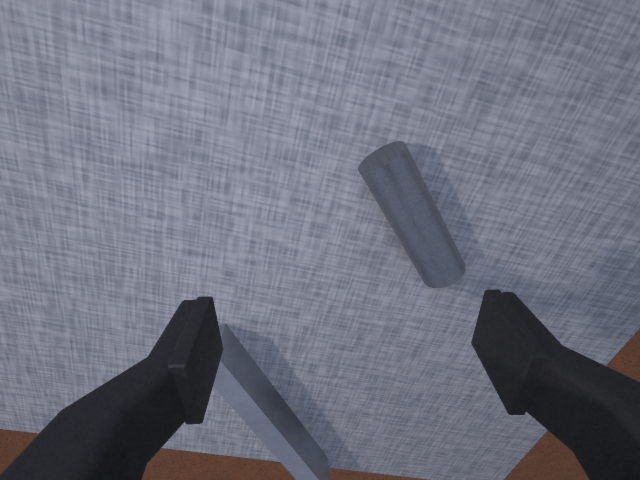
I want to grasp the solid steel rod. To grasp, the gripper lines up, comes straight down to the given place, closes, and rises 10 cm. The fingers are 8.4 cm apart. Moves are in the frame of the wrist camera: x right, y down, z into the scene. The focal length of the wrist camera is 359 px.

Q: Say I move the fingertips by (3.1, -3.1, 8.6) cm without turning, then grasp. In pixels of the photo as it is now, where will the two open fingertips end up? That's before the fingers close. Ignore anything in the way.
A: (316, 232) and (464, 229)

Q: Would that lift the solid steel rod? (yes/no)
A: yes

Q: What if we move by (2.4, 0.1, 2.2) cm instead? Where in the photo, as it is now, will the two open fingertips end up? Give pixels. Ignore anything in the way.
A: (296, 314) and (512, 308)

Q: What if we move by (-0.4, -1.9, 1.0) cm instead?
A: (216, 261) and (454, 256)

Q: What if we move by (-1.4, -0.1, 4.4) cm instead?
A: (215, 298) and (403, 294)

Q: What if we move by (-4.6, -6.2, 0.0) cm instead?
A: (77, 131) and (336, 126)

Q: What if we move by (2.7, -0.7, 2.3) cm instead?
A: (304, 292) and (519, 287)

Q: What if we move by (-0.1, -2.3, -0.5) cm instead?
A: (210, 253) and (480, 247)

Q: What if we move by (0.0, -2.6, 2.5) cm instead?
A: (236, 241) and (449, 237)

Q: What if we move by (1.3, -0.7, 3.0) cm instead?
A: (271, 288) and (476, 283)
